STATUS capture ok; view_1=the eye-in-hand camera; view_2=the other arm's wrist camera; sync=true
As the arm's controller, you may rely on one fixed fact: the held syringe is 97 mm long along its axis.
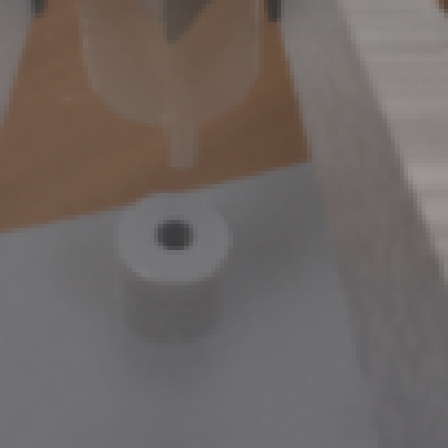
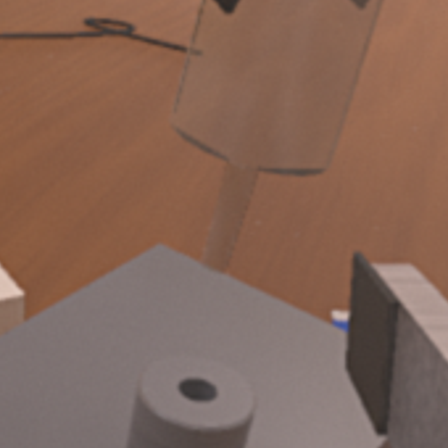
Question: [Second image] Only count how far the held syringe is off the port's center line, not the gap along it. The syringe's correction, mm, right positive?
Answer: 1.5 mm
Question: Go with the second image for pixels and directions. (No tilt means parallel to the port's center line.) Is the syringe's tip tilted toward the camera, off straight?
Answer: Yes.
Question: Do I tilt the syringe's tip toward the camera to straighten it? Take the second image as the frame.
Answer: No.
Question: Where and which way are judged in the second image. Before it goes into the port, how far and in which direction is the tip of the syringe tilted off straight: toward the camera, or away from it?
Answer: 4° toward the camera
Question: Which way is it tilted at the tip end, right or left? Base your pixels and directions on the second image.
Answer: left
